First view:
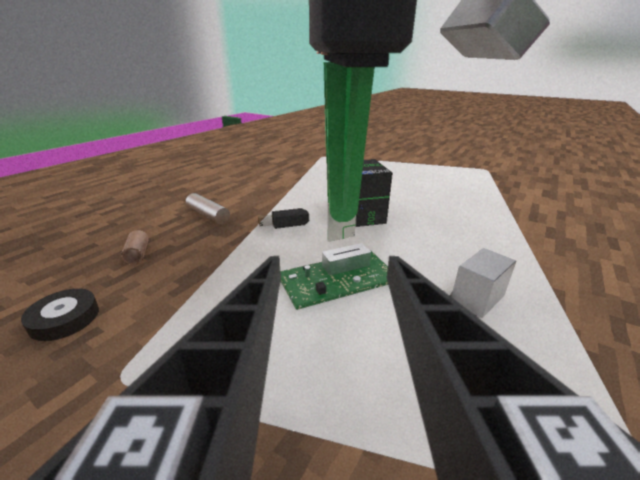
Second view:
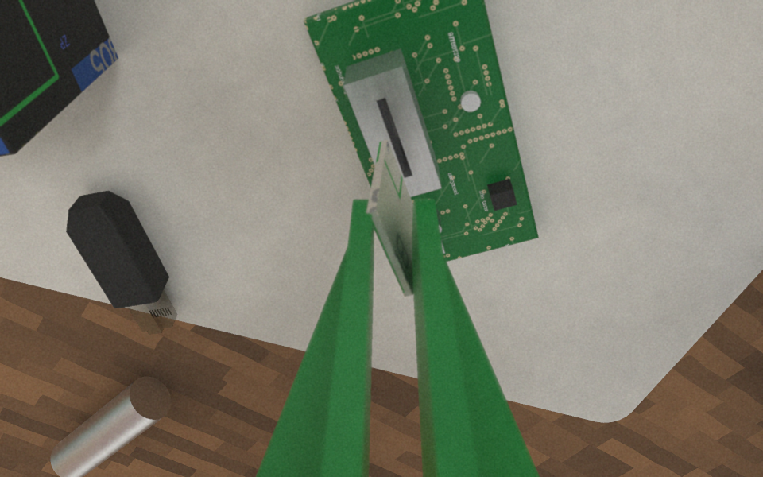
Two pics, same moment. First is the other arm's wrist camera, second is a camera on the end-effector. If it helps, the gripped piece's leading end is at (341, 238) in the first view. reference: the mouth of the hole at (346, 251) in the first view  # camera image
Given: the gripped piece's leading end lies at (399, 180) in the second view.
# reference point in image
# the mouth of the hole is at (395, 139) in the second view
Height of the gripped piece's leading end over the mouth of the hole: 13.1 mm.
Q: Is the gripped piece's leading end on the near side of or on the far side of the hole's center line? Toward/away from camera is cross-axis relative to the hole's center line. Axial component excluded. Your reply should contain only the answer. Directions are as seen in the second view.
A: far side
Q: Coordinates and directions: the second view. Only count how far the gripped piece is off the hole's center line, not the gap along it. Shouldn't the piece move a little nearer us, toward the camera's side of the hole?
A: Yes
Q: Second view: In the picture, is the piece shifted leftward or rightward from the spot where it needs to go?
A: It's shifted rightward.
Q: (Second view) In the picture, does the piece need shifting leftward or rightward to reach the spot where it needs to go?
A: It needs shifting leftward.
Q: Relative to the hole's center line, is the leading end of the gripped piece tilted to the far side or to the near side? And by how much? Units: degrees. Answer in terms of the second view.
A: 0°
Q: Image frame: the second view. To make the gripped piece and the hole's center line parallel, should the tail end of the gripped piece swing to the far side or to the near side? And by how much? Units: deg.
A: 0°
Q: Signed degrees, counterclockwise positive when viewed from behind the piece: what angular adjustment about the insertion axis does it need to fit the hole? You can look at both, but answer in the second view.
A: -2
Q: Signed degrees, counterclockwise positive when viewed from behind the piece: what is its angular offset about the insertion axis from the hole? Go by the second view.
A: +2
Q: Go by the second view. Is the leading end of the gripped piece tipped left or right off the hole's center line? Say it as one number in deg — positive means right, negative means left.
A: 4
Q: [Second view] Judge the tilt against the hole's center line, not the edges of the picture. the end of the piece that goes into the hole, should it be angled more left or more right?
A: left
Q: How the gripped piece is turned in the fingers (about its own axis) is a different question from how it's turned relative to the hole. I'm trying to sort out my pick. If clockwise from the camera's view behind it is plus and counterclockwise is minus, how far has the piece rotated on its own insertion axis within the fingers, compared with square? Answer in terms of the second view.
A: -20°
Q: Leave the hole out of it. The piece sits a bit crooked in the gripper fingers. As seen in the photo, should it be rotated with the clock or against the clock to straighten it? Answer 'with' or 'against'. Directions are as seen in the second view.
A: with
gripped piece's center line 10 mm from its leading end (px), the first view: (341, 227)
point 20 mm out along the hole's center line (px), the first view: (347, 230)
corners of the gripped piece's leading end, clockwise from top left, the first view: (327, 241), (353, 235), (354, 236), (328, 242)
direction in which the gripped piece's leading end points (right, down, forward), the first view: [0.01, 0.90, 0.43]
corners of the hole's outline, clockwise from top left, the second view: (376, 100), (385, 97), (412, 175), (404, 178)
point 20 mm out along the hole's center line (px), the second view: (396, 176)
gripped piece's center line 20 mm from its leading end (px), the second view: (394, 224)
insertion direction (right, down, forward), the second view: [0.00, -0.58, 0.82]
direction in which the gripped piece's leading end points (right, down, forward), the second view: [0.08, -0.58, 0.81]
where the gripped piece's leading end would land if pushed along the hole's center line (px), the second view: (398, 156)
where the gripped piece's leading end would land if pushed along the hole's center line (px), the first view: (340, 252)
